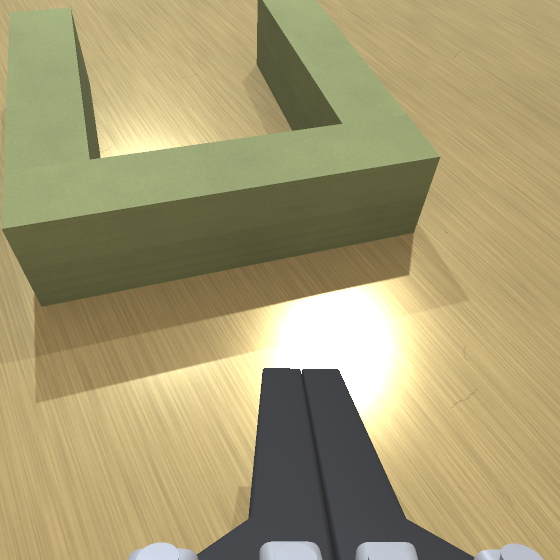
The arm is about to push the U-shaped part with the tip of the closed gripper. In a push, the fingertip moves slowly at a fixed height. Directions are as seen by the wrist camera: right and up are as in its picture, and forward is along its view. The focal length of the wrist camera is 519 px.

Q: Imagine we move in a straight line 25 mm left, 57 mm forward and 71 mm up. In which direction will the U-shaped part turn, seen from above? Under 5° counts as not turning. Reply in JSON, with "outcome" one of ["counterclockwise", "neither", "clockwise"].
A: {"outcome": "neither"}
